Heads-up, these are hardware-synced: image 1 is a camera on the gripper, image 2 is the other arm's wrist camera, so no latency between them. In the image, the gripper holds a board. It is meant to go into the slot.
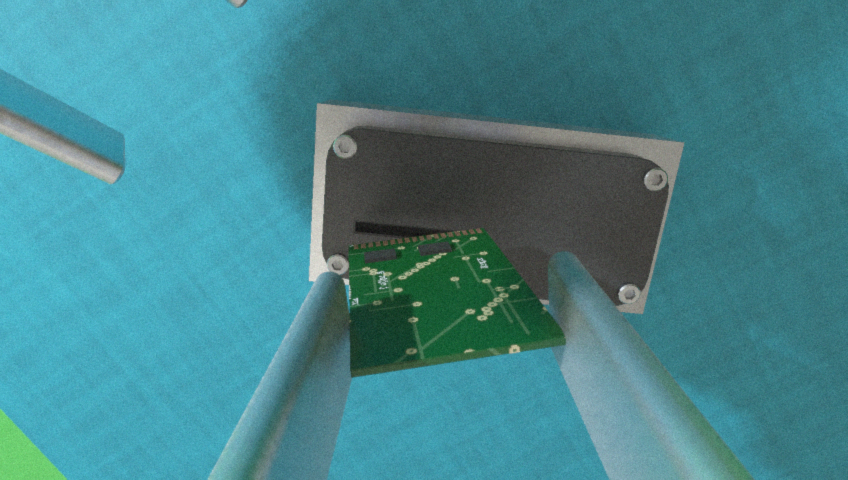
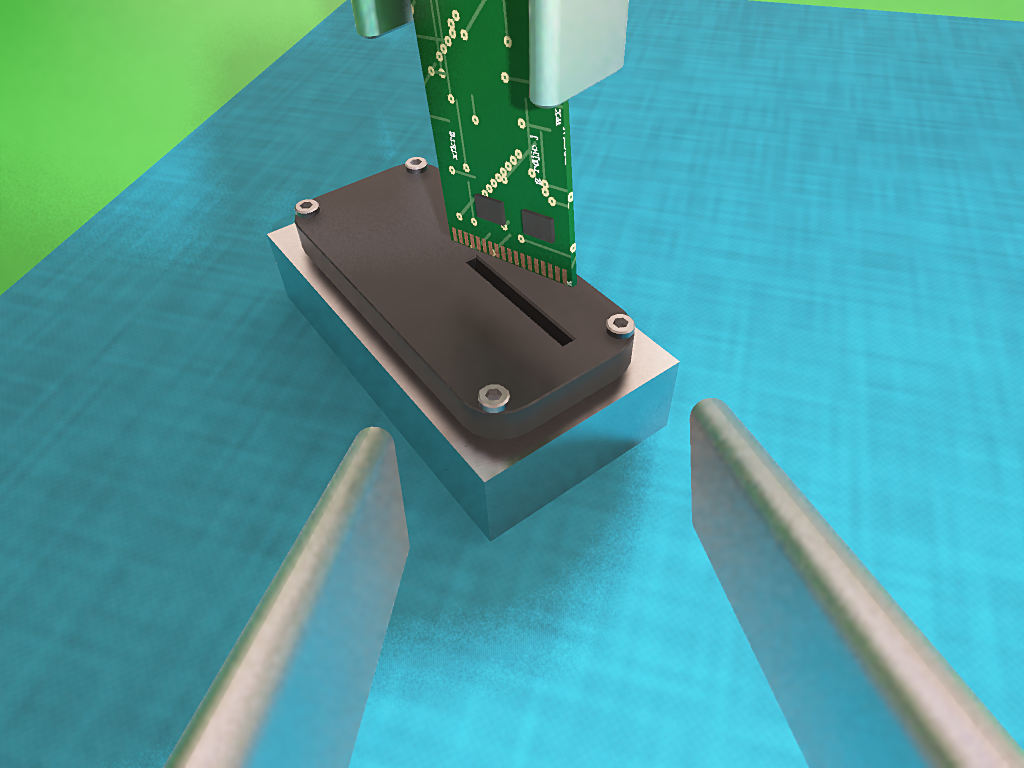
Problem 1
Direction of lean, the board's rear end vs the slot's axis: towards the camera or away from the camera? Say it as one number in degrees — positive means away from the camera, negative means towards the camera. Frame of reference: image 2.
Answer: 7
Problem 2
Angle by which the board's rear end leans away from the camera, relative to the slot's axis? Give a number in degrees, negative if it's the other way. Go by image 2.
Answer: 7
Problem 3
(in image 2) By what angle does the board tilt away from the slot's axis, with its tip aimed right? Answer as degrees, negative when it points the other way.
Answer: 4
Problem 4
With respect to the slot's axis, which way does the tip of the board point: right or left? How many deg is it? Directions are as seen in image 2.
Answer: right, 4°
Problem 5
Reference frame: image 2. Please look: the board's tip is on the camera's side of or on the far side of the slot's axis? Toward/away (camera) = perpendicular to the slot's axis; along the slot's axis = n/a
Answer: camera's side
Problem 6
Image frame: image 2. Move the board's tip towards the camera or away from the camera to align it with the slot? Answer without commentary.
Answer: away
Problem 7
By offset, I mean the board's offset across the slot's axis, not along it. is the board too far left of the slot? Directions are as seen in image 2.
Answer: yes
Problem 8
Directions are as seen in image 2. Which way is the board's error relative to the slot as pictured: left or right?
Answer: Left
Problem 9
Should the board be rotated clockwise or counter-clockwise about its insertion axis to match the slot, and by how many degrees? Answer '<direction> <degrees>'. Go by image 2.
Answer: clockwise 11
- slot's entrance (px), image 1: [420, 233]
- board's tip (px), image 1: [417, 238]
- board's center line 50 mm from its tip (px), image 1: [448, 323]
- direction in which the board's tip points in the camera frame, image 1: [-0.13, -0.33, 0.94]
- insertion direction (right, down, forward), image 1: [0.01, -0.29, 0.96]
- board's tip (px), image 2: [510, 261]
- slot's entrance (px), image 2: [516, 297]
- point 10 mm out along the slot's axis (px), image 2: [515, 264]
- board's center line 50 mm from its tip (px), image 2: [483, 25]
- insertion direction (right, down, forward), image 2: [0.03, 0.68, 0.74]
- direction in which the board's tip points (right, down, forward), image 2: [0.10, 0.76, 0.64]
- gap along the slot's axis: 12 mm
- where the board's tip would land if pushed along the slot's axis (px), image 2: [511, 302]
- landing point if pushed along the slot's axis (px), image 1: [417, 226]
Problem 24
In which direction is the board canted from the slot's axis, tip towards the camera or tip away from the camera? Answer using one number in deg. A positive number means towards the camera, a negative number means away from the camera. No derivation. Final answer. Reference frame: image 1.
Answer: 2
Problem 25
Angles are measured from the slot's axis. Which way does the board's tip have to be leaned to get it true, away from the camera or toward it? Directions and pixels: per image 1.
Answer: Away
